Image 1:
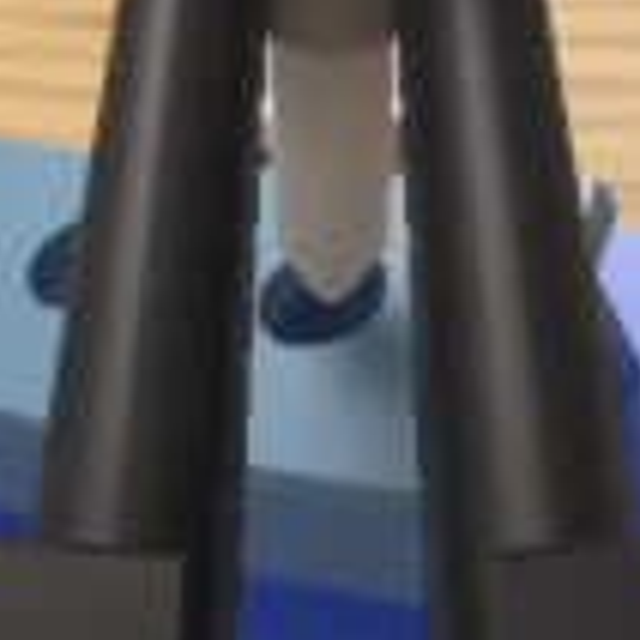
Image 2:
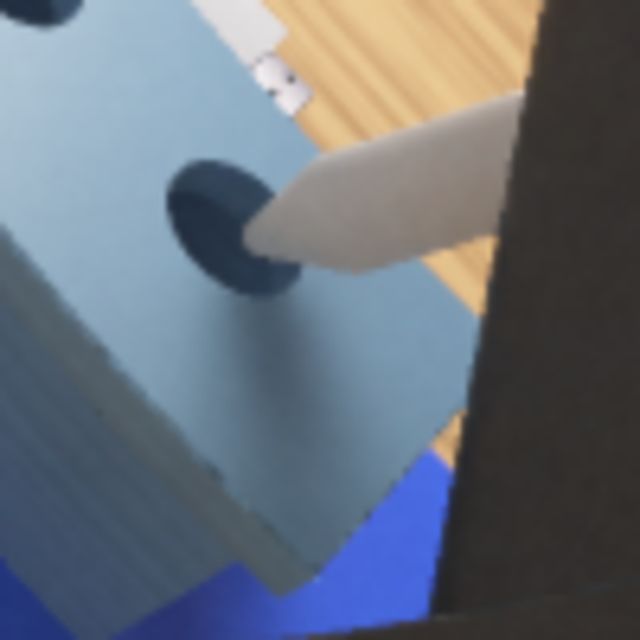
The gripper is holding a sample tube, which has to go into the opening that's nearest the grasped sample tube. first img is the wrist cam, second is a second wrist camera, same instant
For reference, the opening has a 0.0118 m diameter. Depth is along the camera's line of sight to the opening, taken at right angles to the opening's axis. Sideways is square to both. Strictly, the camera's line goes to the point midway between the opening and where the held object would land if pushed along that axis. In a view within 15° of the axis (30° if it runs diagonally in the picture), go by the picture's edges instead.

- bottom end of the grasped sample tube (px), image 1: (332, 293)
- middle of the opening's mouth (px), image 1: (320, 293)
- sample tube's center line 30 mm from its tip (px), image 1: (332, 48)
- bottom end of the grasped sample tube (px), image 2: (252, 239)
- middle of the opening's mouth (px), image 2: (236, 227)
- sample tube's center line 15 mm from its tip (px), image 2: (422, 190)
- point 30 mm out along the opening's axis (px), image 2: (482, 4)
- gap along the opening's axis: 0.6 mm
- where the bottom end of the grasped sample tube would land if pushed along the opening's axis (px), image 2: (247, 243)
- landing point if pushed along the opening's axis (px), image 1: (334, 296)
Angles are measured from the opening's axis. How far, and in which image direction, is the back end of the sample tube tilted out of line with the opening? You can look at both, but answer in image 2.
20° to the right
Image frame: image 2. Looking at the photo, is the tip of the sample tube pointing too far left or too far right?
It's pointing too far left.
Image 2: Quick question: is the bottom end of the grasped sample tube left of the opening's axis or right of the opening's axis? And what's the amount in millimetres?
right, 1.4 mm
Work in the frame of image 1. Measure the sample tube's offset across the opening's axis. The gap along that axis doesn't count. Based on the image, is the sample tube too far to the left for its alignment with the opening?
No
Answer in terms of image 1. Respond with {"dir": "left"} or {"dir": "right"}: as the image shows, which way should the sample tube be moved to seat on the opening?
{"dir": "left"}
